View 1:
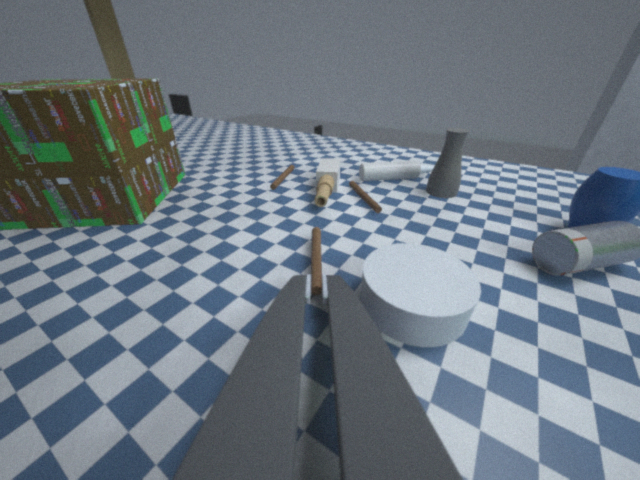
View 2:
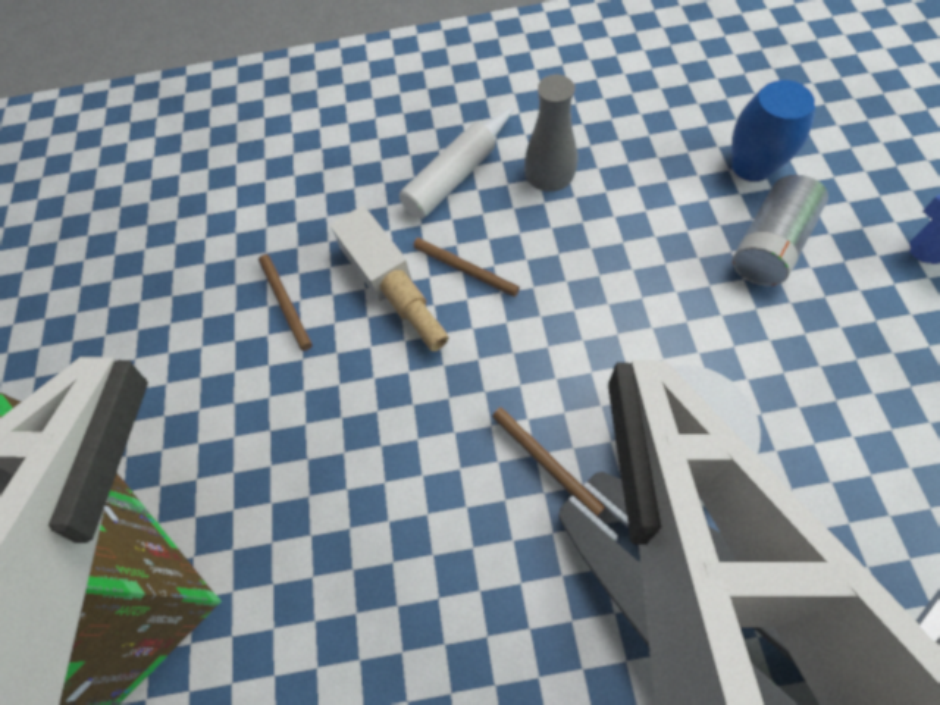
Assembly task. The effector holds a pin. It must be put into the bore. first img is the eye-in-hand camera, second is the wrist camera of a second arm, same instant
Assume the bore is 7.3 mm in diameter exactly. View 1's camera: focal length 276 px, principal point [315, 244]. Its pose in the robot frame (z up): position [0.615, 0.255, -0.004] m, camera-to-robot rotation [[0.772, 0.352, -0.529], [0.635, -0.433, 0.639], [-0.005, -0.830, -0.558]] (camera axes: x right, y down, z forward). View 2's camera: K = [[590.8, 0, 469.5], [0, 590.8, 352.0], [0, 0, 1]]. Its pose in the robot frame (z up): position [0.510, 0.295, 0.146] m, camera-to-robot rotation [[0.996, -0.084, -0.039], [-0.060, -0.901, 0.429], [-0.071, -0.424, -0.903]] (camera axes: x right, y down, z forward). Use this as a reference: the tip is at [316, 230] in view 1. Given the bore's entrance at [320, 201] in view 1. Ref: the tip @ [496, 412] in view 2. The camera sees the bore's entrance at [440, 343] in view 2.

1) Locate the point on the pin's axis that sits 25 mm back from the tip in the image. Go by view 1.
[316, 251]
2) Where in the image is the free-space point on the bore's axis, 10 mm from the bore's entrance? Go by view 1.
[319, 206]
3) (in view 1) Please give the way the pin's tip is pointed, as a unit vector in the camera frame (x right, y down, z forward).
[0.00, -0.56, 0.83]
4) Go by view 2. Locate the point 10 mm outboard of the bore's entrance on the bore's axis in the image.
[452, 359]
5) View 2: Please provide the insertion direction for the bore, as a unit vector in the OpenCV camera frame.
[-0.57, -0.73, 0.39]
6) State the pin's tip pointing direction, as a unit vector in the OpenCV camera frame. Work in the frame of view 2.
[-0.68, -0.64, 0.36]
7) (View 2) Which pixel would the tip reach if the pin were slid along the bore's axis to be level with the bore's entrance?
[444, 344]
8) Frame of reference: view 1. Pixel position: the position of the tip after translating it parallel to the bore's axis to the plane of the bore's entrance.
[323, 204]
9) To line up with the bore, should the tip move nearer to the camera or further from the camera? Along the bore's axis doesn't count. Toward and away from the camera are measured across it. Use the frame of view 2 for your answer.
nearer
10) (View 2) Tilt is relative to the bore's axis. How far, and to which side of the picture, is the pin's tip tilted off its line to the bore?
8.2° to the left
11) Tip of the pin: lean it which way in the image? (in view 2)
Right
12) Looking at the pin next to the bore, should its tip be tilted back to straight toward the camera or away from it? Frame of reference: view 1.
Its tip should be tilted back toward the camera.
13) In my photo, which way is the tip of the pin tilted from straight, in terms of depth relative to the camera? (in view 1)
Away from the camera
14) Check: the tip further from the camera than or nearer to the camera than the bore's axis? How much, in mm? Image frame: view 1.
2.5 mm further
